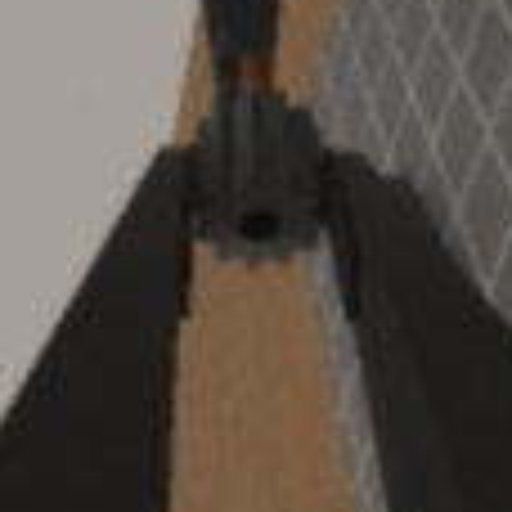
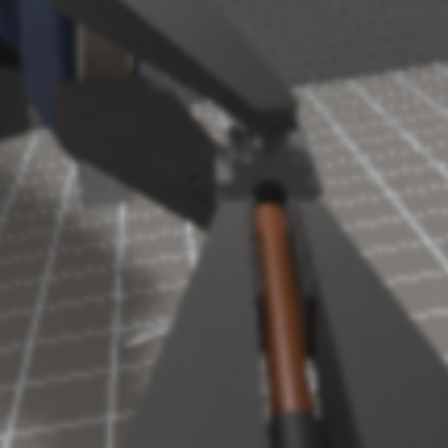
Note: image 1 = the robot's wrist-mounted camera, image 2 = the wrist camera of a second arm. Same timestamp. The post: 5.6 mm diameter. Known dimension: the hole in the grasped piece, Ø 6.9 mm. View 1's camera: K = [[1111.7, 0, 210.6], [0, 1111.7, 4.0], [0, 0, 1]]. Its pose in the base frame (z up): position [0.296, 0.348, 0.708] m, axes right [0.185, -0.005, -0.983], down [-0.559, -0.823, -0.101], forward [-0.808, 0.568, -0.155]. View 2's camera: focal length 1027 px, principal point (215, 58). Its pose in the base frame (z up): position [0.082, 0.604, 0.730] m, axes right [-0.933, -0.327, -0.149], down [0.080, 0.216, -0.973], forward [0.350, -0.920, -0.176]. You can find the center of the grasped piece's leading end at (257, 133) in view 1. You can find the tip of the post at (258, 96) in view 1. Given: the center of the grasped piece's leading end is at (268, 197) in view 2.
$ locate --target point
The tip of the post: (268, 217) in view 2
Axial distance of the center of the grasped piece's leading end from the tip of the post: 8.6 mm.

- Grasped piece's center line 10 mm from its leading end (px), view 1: (258, 178)
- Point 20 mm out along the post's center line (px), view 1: (262, 182)
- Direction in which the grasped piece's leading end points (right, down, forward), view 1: [0.02, -0.59, 0.81]
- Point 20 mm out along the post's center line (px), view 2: (263, 176)
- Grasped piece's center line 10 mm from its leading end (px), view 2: (266, 177)
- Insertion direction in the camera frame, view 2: [0.00, 0.25, -0.97]
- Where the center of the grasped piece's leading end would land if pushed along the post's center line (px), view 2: (271, 215)
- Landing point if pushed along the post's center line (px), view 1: (256, 98)

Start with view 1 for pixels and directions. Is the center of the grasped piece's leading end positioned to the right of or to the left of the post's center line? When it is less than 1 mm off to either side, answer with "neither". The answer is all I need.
neither

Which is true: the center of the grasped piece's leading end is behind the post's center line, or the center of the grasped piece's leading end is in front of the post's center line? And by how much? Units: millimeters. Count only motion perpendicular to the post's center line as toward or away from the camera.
0.5 mm behind

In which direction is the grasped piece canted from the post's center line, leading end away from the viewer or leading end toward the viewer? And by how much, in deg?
0 degrees
